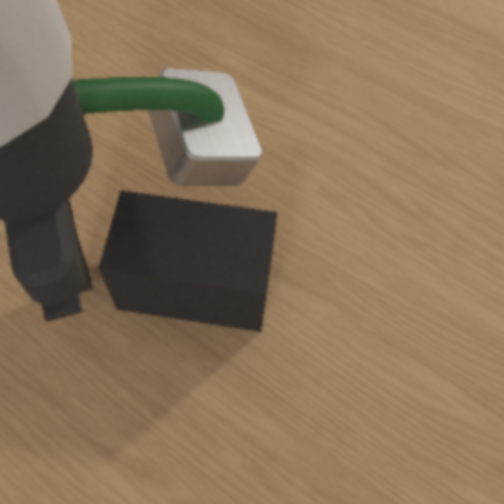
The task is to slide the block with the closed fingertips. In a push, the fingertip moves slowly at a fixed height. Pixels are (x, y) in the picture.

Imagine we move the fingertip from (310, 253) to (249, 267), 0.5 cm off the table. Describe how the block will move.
It slides along with almost no turn.
